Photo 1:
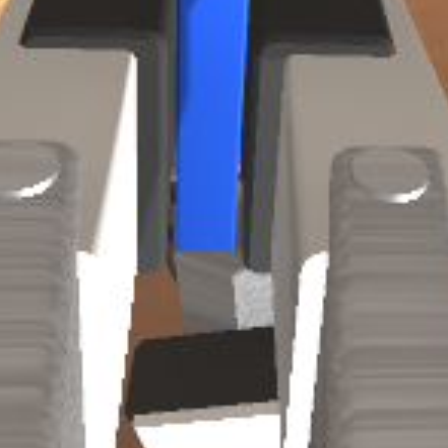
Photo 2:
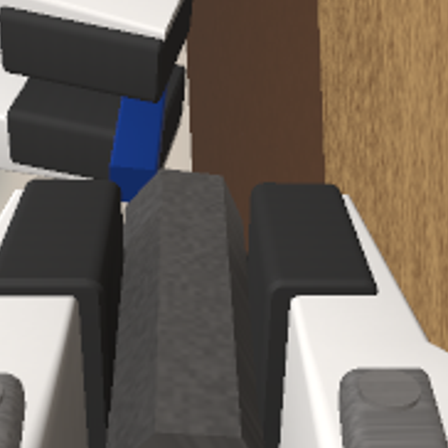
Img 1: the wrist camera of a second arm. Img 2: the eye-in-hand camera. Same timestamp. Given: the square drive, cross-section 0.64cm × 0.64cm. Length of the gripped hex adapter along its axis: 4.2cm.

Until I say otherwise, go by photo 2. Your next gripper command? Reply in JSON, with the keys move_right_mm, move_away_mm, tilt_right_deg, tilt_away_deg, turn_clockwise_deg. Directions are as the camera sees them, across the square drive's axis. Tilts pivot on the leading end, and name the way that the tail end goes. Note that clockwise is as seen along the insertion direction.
{"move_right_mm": -7.2, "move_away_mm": 3.0, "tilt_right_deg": -3, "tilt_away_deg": 5, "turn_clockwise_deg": 26}
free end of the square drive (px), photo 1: [205, 228]
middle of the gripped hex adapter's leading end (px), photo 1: [228, 223]
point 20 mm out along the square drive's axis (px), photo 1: [201, 337]
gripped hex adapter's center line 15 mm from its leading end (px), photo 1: [235, 295]
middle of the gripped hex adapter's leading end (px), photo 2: [184, 212]
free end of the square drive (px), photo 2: [132, 185]
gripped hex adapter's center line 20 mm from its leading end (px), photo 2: [186, 319]
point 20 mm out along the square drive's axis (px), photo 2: [117, 292]
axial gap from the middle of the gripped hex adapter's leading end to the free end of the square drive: 7.5 mm
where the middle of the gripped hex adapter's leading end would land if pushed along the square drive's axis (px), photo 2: [187, 175]
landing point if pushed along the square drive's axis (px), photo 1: [231, 179]
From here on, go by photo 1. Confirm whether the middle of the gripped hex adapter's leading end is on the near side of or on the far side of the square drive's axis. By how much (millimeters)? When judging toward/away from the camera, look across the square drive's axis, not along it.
far side, 7.4 mm
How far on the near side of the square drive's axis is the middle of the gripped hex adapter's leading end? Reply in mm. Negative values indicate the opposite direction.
-7.4
